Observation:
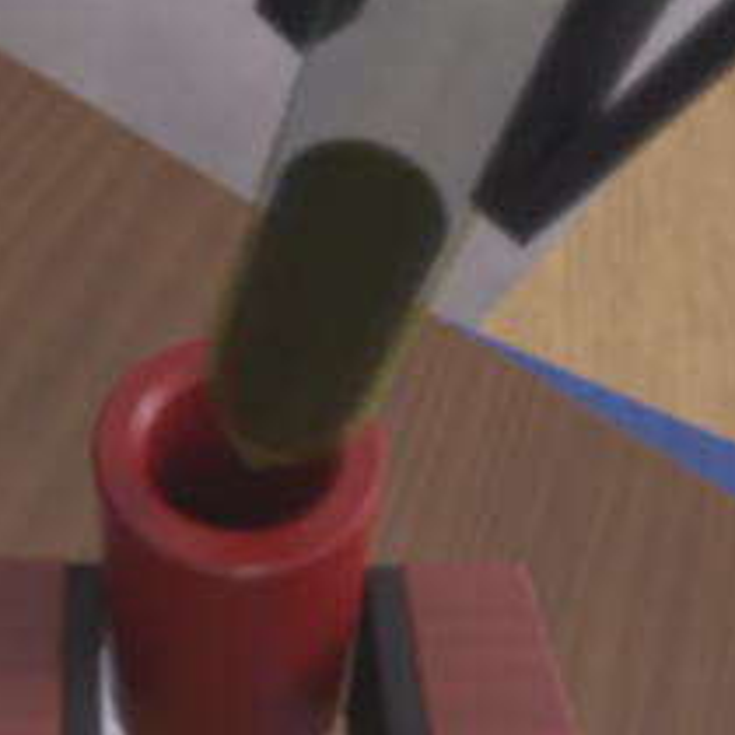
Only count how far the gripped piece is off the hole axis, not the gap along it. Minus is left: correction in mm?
-1.4 mm
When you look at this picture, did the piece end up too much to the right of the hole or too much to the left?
right
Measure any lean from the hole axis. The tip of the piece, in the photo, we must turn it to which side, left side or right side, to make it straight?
right
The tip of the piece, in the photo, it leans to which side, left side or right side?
left
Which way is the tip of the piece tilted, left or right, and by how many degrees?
Left, 9 degrees
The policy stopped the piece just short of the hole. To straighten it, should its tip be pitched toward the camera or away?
Its tip should be pitched toward the camera.
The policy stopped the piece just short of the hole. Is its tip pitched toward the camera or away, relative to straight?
Its tip is pitched away from the camera.
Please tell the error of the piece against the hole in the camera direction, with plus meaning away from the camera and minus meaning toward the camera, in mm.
-2.5 mm
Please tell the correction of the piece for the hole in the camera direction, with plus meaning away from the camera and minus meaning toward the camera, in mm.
+2.5 mm
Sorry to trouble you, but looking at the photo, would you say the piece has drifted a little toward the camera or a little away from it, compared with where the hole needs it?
toward
